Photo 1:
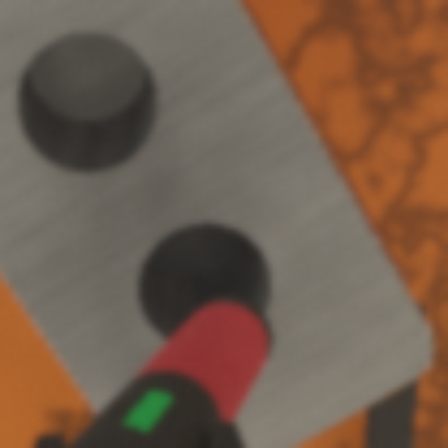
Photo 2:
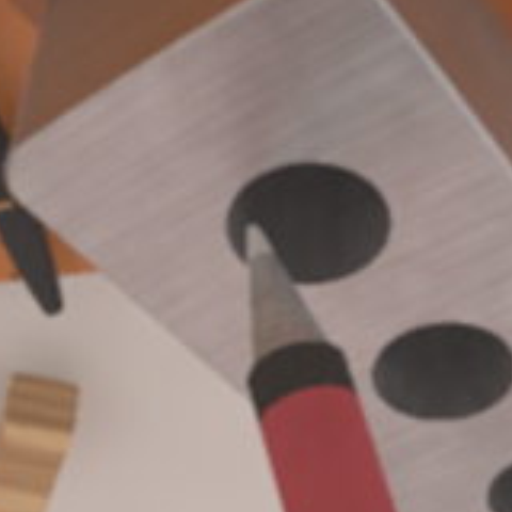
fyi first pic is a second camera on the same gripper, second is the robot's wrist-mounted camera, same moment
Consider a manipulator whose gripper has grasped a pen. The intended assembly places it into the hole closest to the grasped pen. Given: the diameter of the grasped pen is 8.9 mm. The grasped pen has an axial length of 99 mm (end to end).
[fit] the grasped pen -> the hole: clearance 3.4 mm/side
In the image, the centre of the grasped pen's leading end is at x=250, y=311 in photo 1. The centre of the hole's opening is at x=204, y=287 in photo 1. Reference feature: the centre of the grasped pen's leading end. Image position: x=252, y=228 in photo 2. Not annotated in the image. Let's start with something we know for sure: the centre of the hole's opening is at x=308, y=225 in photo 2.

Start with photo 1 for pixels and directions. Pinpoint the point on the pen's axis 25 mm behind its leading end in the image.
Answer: x=220, y=352
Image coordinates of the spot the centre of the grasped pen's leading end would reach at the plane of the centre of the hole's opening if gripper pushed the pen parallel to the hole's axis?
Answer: x=247, y=305
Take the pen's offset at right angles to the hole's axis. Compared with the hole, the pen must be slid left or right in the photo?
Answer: Left
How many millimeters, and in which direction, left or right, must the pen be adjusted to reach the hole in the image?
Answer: 4 mm, left
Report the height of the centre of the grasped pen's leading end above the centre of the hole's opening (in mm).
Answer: 2
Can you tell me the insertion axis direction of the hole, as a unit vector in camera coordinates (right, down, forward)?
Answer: [0.00, -0.37, 0.93]
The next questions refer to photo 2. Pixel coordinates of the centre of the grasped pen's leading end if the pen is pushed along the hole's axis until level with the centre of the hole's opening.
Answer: x=253, y=211
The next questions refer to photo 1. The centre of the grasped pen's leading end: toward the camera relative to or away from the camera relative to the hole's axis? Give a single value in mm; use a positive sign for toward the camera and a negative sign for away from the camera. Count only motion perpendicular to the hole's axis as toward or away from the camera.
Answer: -4
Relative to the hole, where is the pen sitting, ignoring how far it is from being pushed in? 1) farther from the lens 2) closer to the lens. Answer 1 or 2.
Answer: 1
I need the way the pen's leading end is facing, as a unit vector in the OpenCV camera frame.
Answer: [0.23, -0.21, 0.95]
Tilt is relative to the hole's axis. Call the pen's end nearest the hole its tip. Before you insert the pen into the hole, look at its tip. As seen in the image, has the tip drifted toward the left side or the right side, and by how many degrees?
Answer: The right side, 9.8 degrees
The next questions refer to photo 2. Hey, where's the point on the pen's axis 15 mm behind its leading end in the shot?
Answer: x=290, y=351
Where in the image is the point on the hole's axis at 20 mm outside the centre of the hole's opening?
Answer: x=310, y=374
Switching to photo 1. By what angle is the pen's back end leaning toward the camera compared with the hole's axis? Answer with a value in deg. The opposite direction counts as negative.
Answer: 12.9
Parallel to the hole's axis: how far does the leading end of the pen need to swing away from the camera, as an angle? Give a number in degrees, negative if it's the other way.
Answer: -12.9
